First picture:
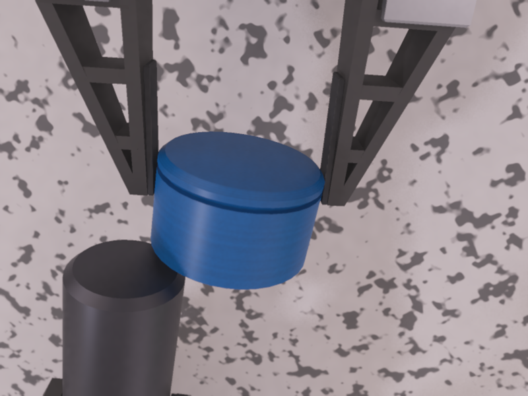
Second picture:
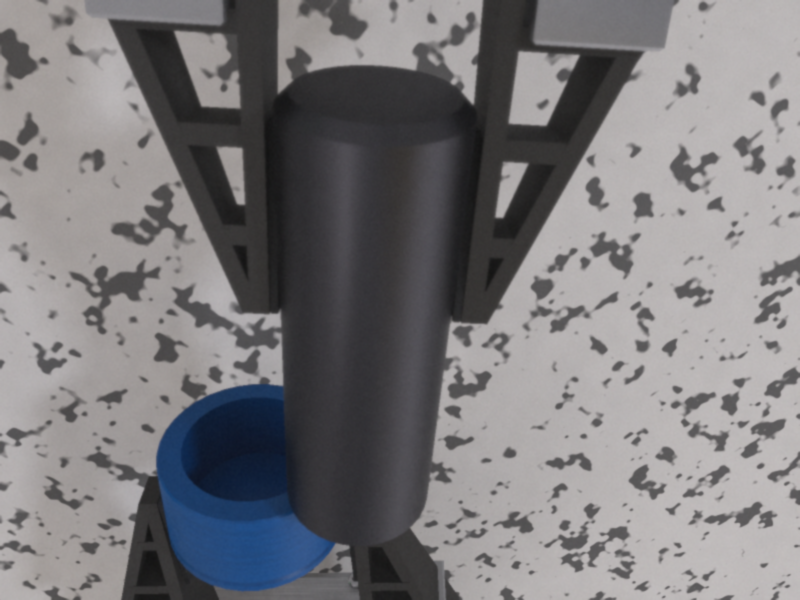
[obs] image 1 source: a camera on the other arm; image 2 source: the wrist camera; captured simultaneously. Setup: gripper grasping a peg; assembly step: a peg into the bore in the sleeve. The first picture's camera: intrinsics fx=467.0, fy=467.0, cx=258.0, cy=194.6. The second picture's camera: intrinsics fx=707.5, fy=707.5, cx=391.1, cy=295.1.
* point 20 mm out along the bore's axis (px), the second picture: (247, 375)
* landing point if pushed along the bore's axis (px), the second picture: (357, 500)
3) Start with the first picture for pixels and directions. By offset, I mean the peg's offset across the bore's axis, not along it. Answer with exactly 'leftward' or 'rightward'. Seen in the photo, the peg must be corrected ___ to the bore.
rightward
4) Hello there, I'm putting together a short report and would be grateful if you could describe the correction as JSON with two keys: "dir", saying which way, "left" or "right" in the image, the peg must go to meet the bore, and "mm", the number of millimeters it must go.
{"dir": "right", "mm": 24.1}
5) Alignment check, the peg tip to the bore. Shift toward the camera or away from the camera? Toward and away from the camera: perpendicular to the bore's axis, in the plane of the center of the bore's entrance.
away
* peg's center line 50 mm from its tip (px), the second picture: (367, 284)
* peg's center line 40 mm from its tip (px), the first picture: (118, 390)
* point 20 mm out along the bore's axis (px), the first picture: (218, 304)
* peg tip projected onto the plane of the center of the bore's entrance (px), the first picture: (127, 258)
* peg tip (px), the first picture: (126, 266)
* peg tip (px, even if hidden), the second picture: (357, 492)
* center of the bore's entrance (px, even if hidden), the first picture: (229, 243)
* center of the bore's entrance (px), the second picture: (253, 445)
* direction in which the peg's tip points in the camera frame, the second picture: [-0.06, 0.82, 0.57]
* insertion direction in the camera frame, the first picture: [0.17, -0.89, -0.41]
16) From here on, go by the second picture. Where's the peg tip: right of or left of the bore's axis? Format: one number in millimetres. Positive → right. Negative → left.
+21.3
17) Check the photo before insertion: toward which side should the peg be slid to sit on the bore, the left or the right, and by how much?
The left, 21.3 mm
